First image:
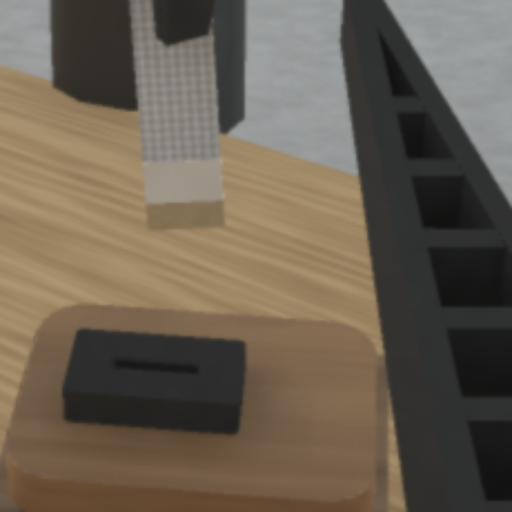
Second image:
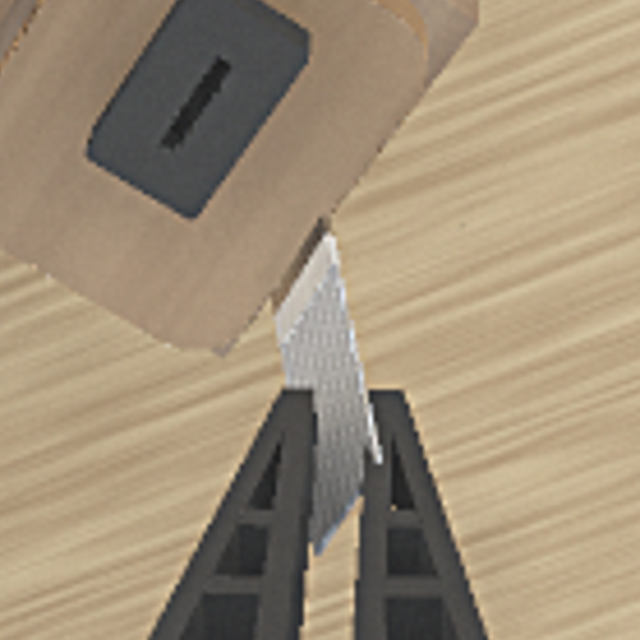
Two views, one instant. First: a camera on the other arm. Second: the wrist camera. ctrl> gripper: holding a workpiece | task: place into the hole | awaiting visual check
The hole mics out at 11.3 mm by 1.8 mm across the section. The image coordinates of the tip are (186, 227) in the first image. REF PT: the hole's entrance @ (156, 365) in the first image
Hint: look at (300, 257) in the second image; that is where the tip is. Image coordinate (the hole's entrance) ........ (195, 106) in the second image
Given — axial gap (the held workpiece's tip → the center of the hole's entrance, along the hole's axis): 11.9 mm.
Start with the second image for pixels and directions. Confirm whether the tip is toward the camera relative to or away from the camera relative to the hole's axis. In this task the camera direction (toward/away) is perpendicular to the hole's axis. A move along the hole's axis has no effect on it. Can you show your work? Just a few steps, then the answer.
The second image: tip at (300, 257), hole at (195, 106)
The first image: tip at (186, 227), hole at (156, 365)
Let g be the gap along the axis, d the offset away from the second image's camera, and s the offset to the right in the second image
s ≈ 12.7 mm
In the second image it looks 11.8 mm out along the axis: 0.44 g + 0.89 d - 0.06 s = 11.8
In the first image it looks 18.4 mm out along the axis: 0.79 g + 0.19 d + 0.58 s = 18.4
Solving: g = 12.0 mm, d = 8.2 mm
Final answer: away

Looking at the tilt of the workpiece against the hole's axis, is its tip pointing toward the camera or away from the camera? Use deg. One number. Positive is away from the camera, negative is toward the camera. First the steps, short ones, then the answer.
Tip at (300, 257)
30 mm back along its center line: (332, 425)
If it were straight, that would be at (281, 431)
The difference has a component of 11.3 px toward the camera
At about 9.53 px/mm, that's 11.3 / 9.53 = 1.2 mm
Its tail end leans asin(1.2 / 30) = 2° that way, so its tip points away from the camera
Final answer: 2

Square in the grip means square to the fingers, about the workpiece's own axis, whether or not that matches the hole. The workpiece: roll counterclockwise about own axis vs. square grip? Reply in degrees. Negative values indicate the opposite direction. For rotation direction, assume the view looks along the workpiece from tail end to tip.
-31

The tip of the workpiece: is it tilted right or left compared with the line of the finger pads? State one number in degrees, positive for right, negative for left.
-9

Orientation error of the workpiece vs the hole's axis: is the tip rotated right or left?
left
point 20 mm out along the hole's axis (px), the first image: (157, 237)
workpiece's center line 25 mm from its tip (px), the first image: (174, 55)
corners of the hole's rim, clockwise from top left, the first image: (114, 357), (199, 364), (198, 372), (112, 366)
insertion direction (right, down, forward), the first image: [-0.01, 0.89, 0.47]
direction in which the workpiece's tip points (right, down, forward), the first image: [0.07, 0.93, 0.35]
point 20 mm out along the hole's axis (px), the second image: (174, 201)
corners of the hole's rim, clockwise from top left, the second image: (217, 59), (232, 68), (174, 152), (159, 143)
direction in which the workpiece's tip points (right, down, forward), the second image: [-0.16, -0.57, 0.81]
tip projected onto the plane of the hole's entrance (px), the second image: (306, 200)
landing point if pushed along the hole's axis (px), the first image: (185, 299)
